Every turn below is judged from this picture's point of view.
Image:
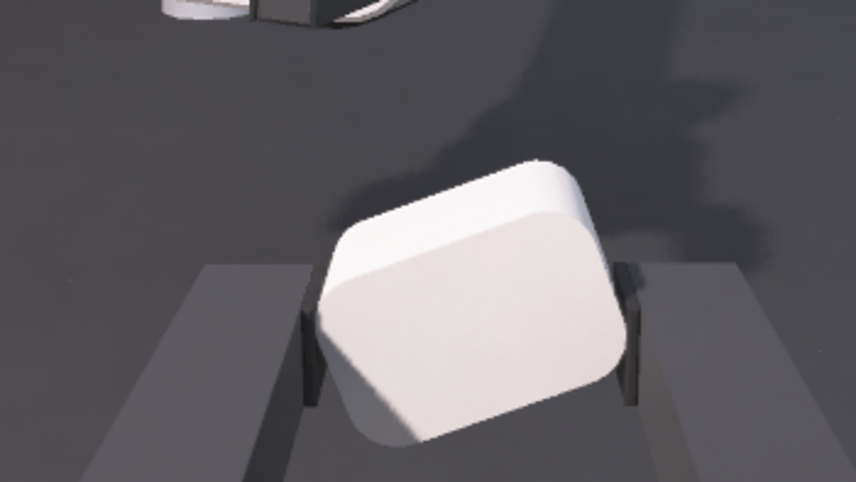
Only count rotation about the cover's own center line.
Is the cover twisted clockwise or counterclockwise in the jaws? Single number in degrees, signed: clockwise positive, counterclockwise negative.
-20
